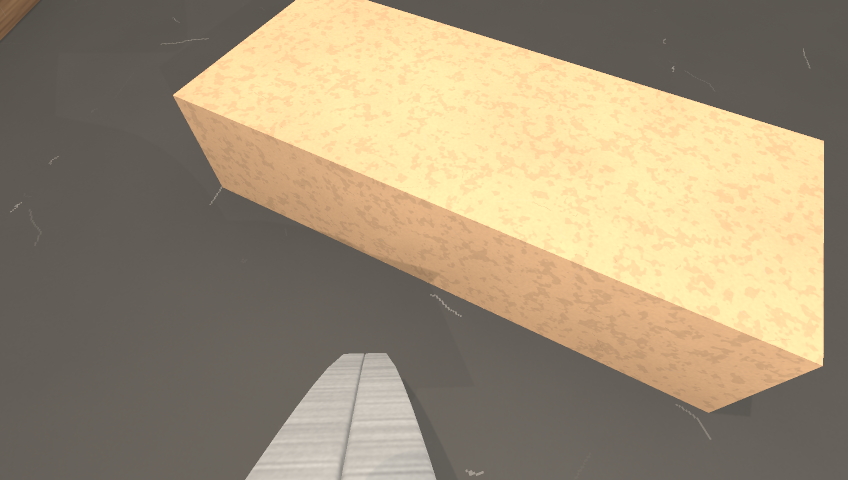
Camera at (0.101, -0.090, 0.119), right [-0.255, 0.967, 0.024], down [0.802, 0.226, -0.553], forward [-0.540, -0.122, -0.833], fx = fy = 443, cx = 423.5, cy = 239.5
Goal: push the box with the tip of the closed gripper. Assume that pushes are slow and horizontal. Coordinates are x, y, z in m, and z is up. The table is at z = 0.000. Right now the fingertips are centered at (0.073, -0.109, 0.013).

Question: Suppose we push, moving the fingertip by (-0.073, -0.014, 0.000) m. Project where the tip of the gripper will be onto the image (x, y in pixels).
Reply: (397, 153)

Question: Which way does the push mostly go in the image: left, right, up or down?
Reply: up

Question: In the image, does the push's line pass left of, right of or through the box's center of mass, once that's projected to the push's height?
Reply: Left of it

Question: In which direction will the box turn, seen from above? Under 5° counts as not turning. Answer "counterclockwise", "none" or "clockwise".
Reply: clockwise

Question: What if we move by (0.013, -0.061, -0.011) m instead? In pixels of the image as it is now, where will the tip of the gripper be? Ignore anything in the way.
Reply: (130, 376)

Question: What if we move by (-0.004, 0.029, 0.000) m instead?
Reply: (491, 396)

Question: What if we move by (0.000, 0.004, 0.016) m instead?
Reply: (379, 360)

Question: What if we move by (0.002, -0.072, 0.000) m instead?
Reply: (96, 310)
